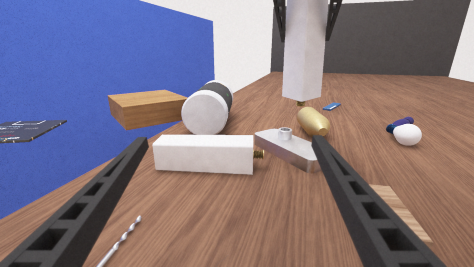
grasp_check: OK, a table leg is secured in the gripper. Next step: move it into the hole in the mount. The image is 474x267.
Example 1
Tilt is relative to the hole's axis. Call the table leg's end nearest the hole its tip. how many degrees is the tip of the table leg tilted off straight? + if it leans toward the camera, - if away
-4.8°
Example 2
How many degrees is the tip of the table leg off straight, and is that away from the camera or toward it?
4.8°, away from the camera
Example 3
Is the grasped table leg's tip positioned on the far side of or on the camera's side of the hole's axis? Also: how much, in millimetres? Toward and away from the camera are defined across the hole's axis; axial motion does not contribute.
Can't tell exactly from this view: probably between 8.0 mm to the camera's side and 8.0 mm to the far side. A closer look or another angle would help.
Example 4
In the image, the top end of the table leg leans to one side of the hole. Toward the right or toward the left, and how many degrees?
Toward the left, 1.6°
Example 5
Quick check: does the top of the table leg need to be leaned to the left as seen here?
No.
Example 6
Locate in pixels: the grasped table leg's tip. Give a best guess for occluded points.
[300, 105]
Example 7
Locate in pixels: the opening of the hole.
[285, 129]
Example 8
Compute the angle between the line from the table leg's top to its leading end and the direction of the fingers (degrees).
30.0
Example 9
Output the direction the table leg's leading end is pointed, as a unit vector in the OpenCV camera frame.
[0.05, 0.91, 0.40]
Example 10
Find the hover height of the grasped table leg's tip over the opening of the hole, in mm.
29.1
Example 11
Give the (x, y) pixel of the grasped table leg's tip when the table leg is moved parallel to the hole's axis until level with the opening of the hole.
[298, 130]
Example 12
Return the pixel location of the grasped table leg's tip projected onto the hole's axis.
[287, 104]
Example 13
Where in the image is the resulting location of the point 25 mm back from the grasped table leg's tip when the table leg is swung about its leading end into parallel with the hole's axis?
[302, 82]
